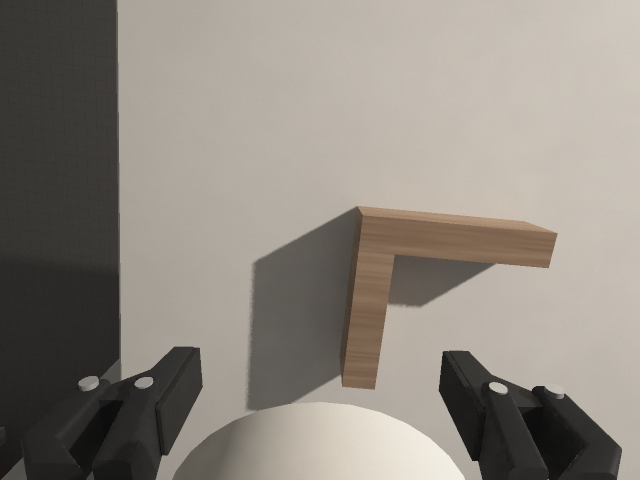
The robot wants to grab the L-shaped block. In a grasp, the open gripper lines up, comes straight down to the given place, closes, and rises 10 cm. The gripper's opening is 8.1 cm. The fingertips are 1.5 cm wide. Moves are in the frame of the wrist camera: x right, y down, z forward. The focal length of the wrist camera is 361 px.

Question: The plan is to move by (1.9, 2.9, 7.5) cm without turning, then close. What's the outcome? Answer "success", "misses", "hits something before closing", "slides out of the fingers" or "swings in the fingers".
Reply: success

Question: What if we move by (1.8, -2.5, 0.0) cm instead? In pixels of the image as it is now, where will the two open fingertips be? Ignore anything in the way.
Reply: (254, 293) and (493, 296)

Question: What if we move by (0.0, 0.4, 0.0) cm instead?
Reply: (201, 379) and (440, 383)
